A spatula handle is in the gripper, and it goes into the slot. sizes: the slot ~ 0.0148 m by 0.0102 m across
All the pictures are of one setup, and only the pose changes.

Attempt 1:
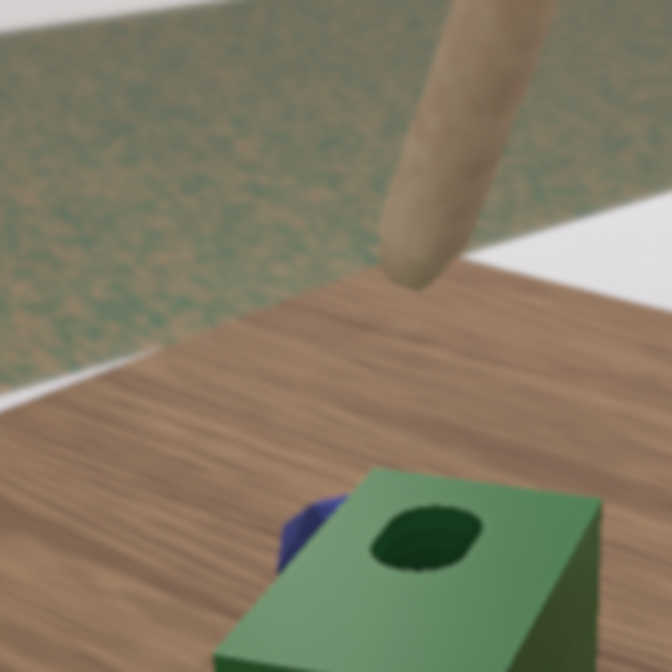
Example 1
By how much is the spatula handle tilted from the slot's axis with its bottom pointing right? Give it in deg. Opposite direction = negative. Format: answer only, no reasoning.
-20

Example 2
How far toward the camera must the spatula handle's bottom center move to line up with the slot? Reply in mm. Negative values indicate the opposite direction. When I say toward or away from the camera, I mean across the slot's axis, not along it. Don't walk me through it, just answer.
0

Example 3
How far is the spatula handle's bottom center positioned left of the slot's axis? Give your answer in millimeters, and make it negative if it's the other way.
1
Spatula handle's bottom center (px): [410, 273]

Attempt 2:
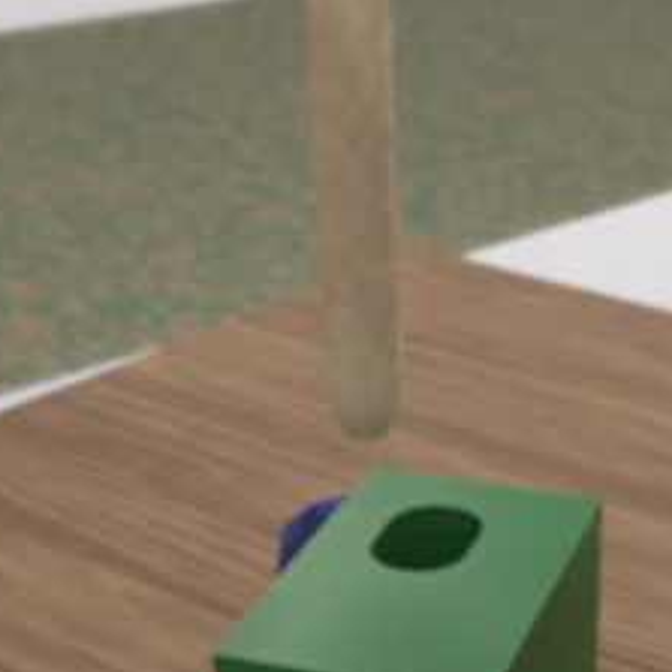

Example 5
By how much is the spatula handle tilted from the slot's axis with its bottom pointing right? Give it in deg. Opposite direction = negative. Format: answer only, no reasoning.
-1

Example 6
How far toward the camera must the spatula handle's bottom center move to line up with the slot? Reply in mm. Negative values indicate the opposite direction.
2

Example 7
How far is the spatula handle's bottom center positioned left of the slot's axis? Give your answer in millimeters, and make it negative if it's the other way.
6
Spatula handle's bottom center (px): [367, 426]

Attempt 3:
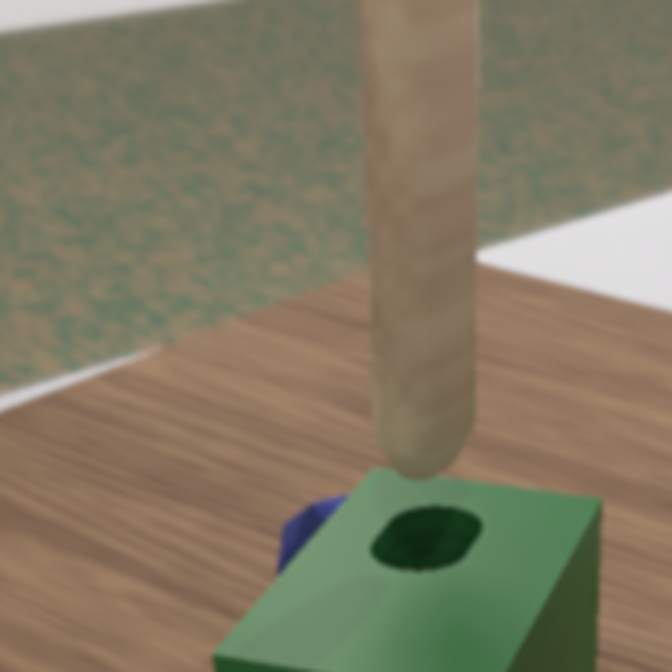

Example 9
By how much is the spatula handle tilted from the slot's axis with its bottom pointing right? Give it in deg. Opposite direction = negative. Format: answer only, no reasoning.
-1

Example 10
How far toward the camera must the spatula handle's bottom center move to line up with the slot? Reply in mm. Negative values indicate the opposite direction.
0

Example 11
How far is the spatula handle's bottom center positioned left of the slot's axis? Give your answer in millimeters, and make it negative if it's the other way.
0
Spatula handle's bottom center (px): [426, 464]

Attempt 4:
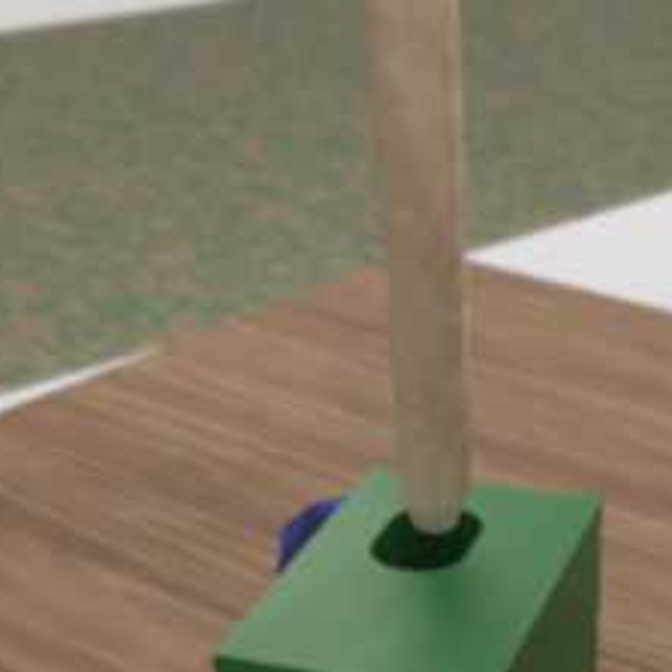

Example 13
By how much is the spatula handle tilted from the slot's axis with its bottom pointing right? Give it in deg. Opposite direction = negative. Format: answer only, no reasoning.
0

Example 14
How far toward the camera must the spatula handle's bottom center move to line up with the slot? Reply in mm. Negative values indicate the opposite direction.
0

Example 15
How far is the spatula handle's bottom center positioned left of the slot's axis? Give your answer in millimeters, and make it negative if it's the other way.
-1
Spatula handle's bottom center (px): [436, 516]

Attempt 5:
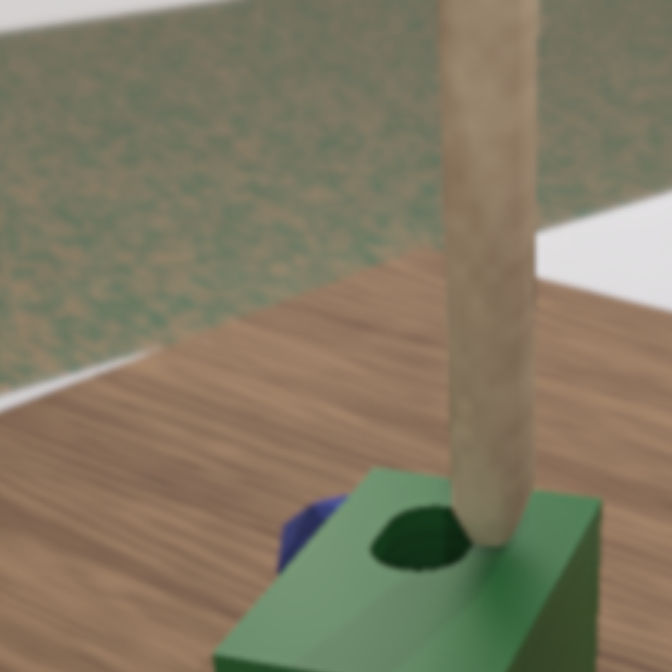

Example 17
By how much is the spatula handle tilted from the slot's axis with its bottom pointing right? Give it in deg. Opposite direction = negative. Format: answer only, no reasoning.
0

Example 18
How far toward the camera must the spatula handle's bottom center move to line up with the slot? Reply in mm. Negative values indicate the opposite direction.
-2

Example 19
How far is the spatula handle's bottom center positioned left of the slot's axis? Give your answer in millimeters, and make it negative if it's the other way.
-7
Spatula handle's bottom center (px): [494, 529]

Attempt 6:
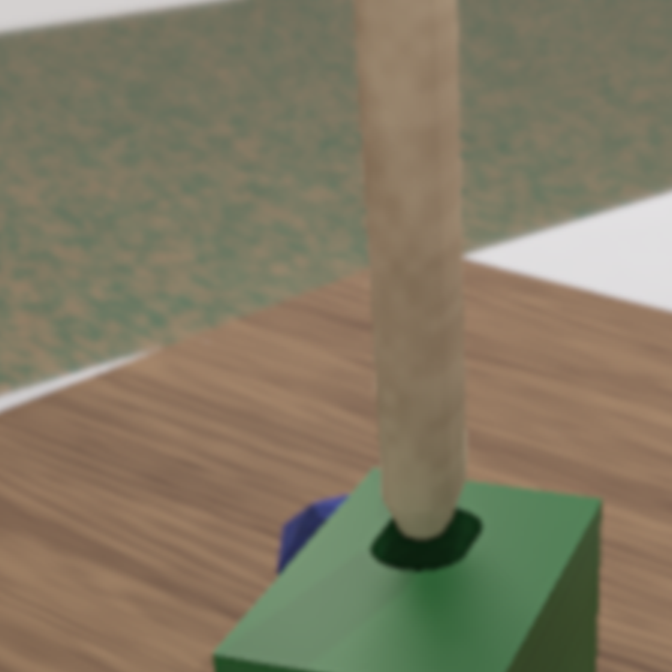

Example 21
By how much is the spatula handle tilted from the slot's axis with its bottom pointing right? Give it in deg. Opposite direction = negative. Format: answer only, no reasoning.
0

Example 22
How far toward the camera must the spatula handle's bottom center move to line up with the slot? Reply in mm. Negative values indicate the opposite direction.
0

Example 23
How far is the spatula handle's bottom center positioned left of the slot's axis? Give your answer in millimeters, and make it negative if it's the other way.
0
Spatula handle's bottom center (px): [426, 522]

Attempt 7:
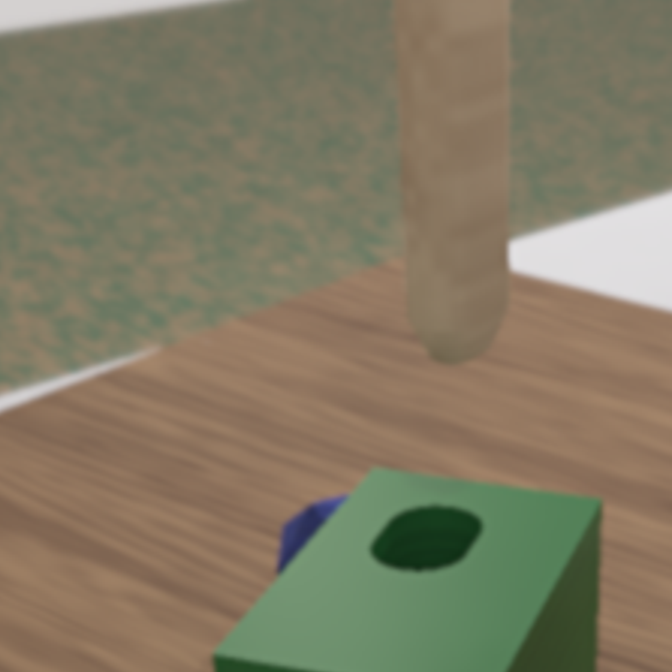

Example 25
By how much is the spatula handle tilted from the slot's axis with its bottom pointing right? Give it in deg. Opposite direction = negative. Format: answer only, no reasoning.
0

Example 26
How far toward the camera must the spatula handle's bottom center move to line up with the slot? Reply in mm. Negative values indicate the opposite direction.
-1

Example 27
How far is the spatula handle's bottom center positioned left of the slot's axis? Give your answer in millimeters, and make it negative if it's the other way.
-4
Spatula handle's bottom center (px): [460, 351]

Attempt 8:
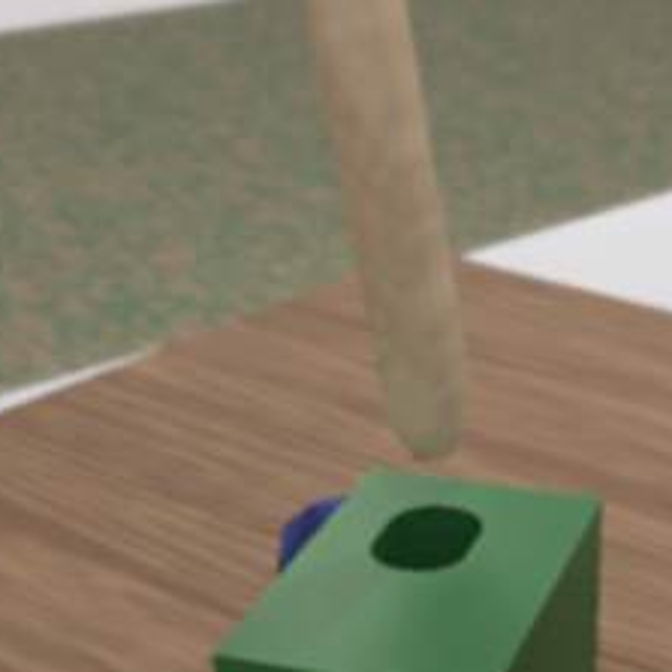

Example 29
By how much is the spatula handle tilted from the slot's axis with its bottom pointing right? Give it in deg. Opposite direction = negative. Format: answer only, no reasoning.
8

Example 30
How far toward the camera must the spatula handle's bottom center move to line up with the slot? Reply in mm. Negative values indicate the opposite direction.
4

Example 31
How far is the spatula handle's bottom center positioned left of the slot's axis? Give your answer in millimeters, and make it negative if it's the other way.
-2
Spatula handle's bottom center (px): [438, 447]
